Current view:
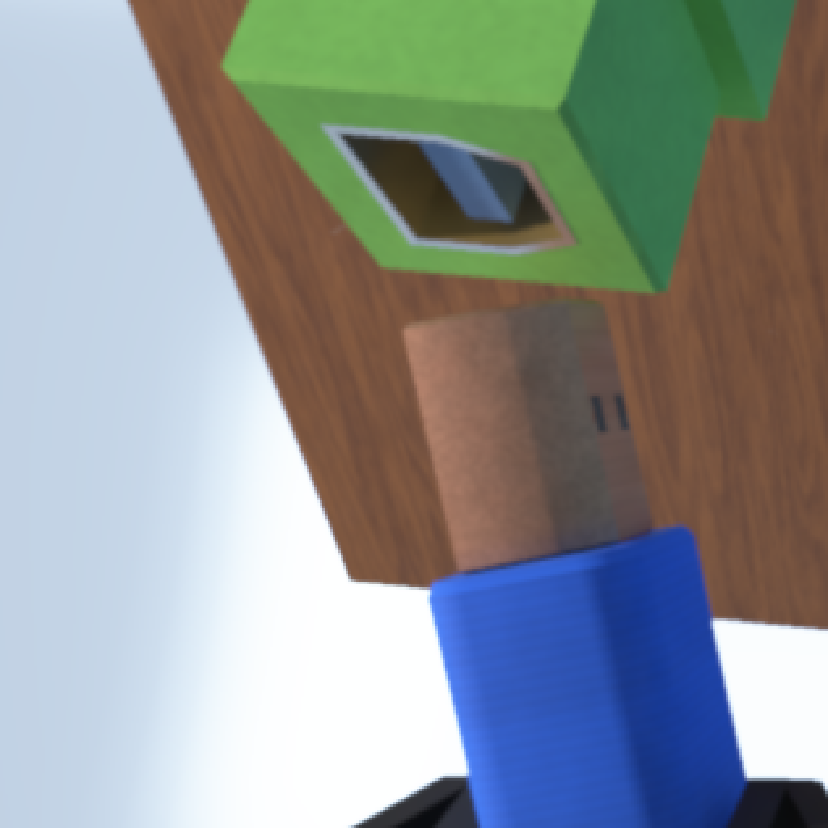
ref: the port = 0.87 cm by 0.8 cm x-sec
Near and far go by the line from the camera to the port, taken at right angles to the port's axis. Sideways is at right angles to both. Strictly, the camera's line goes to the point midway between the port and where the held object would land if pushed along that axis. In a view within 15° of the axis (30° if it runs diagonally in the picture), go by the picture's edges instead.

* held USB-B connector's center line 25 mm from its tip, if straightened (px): [351, 816]

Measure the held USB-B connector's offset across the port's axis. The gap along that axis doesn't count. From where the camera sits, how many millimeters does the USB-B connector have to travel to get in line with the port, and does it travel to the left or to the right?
3.7 mm, to the left
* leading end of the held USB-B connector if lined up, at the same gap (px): [438, 260]

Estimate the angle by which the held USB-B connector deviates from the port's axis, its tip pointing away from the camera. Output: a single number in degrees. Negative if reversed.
-19
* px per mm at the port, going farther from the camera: 10.2
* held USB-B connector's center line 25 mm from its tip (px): [622, 805]
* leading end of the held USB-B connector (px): [511, 312]
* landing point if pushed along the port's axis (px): [531, 249]

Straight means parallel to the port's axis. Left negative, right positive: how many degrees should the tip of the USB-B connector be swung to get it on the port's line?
29°

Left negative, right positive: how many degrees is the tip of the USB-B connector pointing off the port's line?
-29°
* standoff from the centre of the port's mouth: 0.37 cm

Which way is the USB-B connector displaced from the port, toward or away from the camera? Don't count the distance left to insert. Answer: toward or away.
away

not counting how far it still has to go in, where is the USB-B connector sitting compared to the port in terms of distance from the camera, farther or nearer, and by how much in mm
farther, 2.9 mm
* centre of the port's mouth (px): [461, 195]

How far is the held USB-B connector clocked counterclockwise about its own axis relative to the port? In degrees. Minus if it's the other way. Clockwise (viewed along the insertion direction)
0
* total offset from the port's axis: 0.47 cm
